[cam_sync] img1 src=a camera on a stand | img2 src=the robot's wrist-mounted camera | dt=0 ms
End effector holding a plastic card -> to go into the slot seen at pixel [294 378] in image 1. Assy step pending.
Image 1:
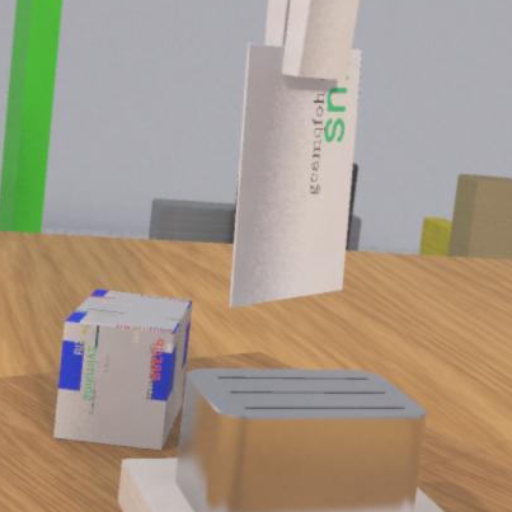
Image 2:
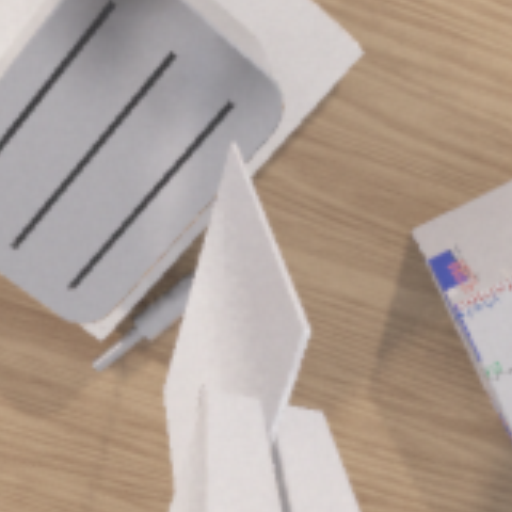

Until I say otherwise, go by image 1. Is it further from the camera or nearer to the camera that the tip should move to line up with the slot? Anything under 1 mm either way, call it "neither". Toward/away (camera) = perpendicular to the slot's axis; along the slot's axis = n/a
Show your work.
Image 1: tip at [288, 298], slot at [294, 378]
Image 2: tip at [198, 272], slot at [147, 200]
Let g be the gap along the axis, d the offset away from image 1's camera, and s the offset to the right in image 1
s ≈ -5.5 mm
In image 1 it looks 26.8 mm out along the axis: 0.96 g + 0.27 d = 26.8
In image 2 it looks 14.6 mm out along the axis: 0.34 g + 0.83 d + 0.44 s = 14.6
Solving: g = 25.0 mm, d = 10.3 mm
Answer: nearer
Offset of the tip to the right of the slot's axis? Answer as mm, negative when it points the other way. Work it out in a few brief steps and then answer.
Tip at [288, 298], slot at [294, 378]
Gap along the axis ≈ 25.0 mm
Pushed straight in, it lands at [280, 368]
Its miss has a component of 16.0 px to the left
Scale that way ≈ 2.92 px/mm
Offset = 16.0 / 2.92 = 5.5 mm
Answer: -5.5
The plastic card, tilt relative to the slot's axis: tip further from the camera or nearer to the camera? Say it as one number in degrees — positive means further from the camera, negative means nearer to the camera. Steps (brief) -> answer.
If it were straight, the plastic card would be seen about 78° from end-on
It's seen about 77° from end-on
Its tail end leans 78 - 77 = 1° nearer to the camera, so its tip points further from the camera
Answer: 1
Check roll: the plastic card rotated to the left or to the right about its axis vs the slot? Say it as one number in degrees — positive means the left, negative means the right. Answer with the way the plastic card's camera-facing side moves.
-26
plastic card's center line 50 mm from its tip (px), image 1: [299, 154]
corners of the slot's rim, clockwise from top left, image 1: [218, 376], [366, 378], [368, 379], [219, 378]
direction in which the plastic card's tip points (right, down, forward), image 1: [-0.08, 0.99, 0.14]
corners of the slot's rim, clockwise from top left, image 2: [227, 102], [233, 107], [74, 290], [67, 285]
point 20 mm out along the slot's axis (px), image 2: [148, 234]
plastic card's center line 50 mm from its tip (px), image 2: [222, 387]
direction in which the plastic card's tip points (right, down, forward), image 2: [-0.05, -0.46, 0.89]
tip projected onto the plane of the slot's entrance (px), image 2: [192, 226]
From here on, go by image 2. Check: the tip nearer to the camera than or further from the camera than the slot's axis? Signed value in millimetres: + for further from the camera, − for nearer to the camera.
6.9
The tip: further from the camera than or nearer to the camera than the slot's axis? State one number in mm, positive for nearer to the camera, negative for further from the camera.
-6.9
